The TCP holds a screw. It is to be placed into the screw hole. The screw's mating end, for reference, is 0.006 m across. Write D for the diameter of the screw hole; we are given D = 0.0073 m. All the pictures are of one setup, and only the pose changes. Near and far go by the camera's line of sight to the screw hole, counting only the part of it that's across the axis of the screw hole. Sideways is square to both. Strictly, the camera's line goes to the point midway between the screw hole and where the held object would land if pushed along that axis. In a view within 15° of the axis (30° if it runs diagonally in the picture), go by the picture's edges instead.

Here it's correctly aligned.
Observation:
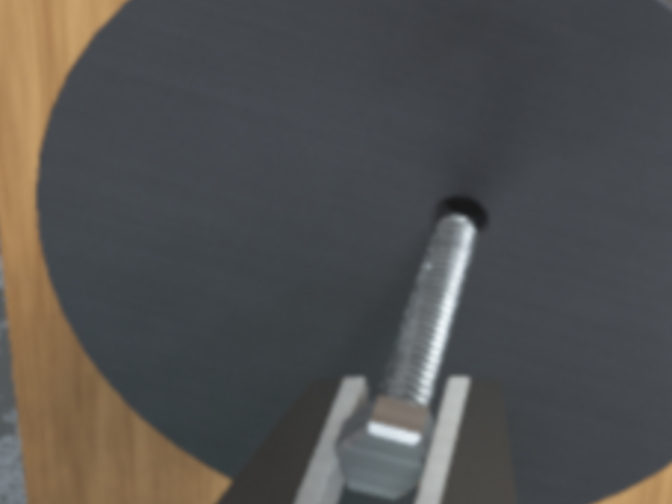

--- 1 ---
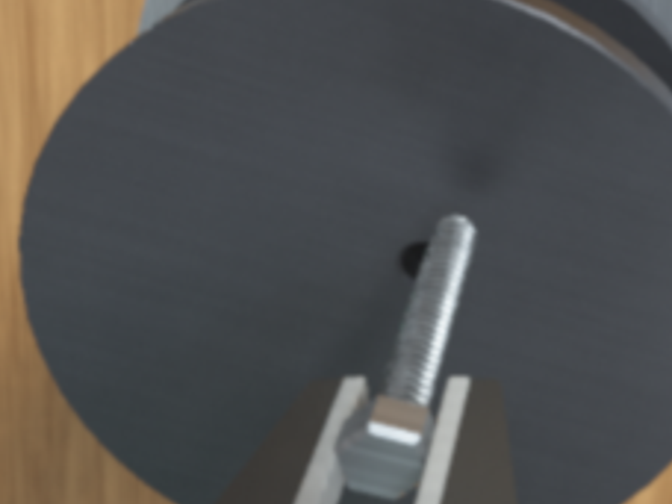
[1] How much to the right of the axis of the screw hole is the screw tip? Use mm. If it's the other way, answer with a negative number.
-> +2.9
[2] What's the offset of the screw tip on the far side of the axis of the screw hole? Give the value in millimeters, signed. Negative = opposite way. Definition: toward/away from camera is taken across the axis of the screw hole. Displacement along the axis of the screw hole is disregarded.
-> -12.7
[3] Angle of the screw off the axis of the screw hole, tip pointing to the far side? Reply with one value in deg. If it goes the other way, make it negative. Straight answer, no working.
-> -2

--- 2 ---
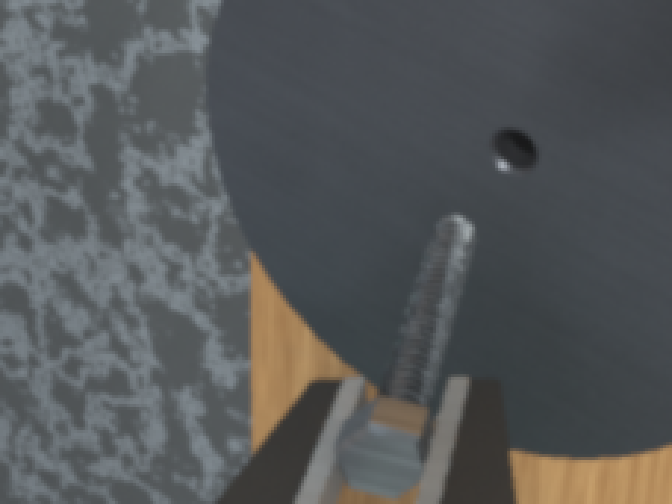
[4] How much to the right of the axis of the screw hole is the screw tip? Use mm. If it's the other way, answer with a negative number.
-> +1.2
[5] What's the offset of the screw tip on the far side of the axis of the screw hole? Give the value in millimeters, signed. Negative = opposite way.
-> +1.7

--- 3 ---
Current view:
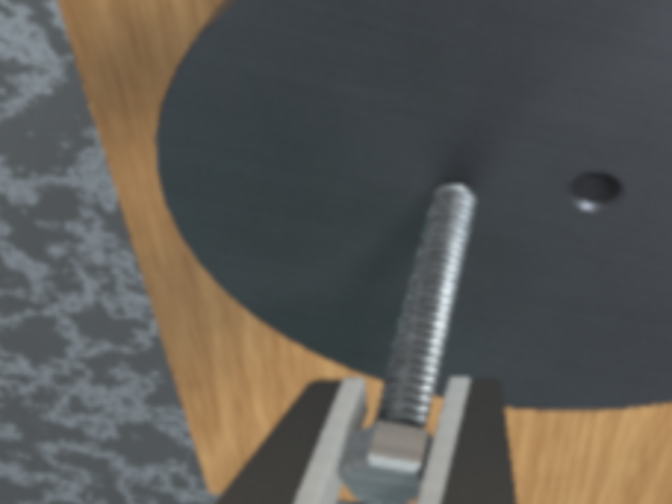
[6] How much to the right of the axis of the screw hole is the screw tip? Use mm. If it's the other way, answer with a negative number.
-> -19.1
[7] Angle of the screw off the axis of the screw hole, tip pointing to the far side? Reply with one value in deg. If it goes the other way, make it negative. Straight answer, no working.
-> +1

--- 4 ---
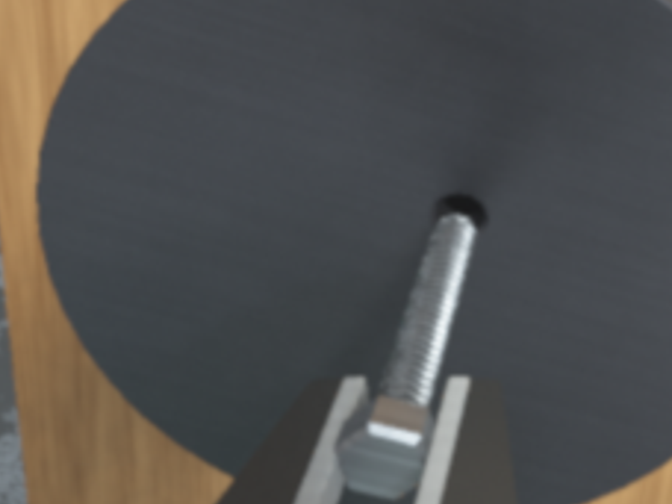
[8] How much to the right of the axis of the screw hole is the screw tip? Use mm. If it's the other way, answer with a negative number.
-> +0.2
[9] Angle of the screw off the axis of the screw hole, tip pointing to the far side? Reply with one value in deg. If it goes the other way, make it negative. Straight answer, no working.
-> 0

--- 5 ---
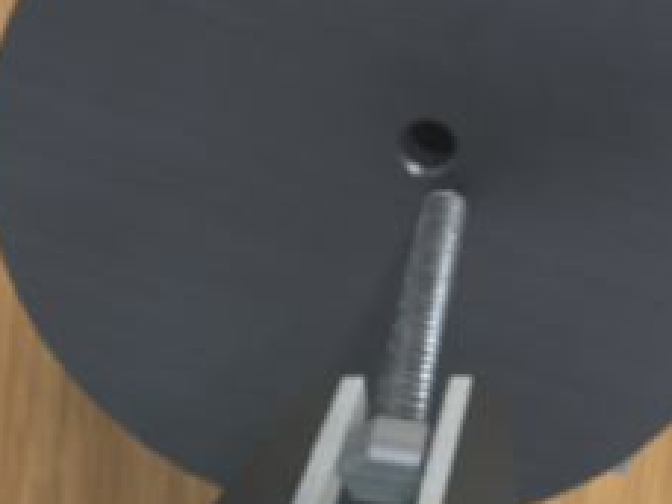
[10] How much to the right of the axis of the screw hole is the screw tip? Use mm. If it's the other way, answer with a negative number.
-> +5.6
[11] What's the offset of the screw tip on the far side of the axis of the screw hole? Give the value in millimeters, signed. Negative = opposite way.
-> +6.3
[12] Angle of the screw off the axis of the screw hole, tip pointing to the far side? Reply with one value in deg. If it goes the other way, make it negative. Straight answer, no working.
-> -17

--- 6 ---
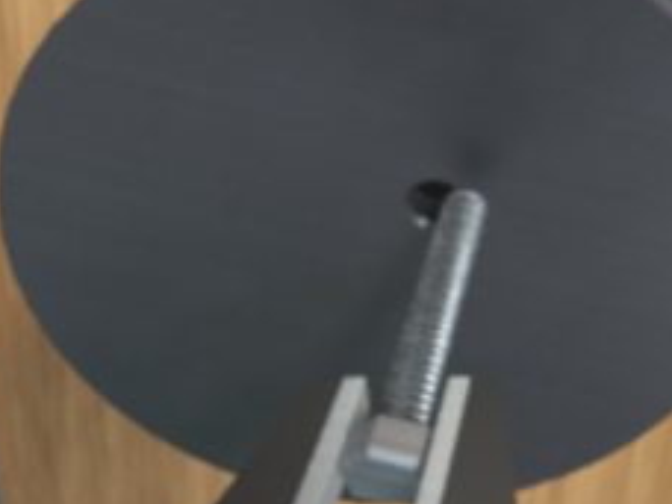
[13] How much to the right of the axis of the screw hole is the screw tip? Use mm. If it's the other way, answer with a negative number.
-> +4.5
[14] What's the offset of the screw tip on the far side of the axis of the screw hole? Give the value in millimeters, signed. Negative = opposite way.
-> -4.7
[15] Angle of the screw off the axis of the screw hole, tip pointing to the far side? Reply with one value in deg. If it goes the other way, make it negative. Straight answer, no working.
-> -11
